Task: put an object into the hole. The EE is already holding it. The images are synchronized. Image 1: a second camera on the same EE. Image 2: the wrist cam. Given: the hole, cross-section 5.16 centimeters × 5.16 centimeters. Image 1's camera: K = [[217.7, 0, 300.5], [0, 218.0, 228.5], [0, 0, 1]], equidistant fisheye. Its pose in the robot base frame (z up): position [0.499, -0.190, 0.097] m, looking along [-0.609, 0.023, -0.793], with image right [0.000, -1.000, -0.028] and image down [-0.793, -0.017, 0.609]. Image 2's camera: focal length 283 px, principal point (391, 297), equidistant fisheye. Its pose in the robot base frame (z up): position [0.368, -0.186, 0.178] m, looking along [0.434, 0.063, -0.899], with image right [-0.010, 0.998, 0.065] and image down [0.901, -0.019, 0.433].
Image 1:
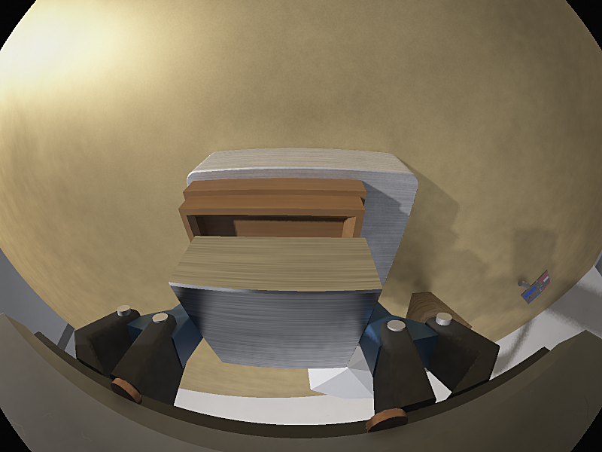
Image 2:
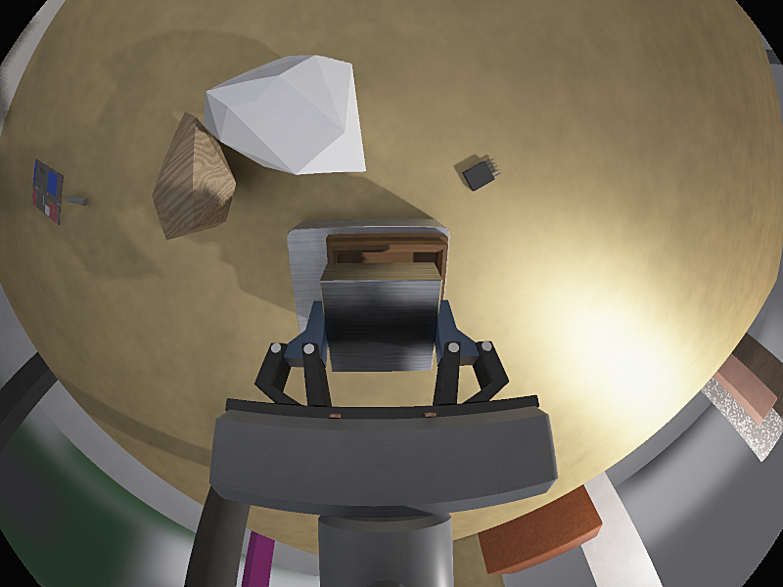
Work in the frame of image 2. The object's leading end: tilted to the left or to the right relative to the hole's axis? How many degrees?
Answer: 1 degree right
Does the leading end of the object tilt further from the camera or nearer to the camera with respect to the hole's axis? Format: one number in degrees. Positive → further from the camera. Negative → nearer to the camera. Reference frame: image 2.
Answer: -3
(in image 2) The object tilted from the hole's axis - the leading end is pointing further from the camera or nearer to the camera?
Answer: nearer
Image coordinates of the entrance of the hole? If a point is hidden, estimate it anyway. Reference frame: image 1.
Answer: (272, 274)
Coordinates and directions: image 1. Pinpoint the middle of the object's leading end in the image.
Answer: (281, 292)
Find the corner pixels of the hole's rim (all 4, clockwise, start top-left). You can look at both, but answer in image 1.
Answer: (192, 219), (349, 221), (332, 310), (226, 305)
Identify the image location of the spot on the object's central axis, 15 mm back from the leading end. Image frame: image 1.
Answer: (278, 328)
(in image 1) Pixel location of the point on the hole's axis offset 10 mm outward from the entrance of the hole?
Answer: (269, 295)
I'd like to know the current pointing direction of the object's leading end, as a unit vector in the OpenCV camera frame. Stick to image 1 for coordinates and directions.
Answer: [0.01, -0.57, 0.82]
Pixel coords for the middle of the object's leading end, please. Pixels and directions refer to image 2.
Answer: (380, 308)
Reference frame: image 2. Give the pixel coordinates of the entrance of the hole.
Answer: (388, 299)
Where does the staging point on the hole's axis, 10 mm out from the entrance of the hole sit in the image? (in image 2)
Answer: (389, 308)
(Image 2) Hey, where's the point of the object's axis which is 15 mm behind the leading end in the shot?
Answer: (381, 325)
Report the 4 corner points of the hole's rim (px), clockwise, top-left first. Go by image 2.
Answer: (336, 254), (439, 253), (431, 338), (343, 340)
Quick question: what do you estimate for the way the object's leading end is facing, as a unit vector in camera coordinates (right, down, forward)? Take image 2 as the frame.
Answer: [-0.05, -0.48, 0.88]
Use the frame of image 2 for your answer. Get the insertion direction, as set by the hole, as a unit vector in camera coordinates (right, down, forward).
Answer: [-0.06, -0.43, 0.90]
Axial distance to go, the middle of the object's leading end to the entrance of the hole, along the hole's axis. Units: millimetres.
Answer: 9 mm
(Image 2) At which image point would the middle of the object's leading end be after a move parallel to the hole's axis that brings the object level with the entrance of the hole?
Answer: (380, 301)
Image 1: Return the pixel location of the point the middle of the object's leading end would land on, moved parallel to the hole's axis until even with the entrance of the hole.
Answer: (283, 274)
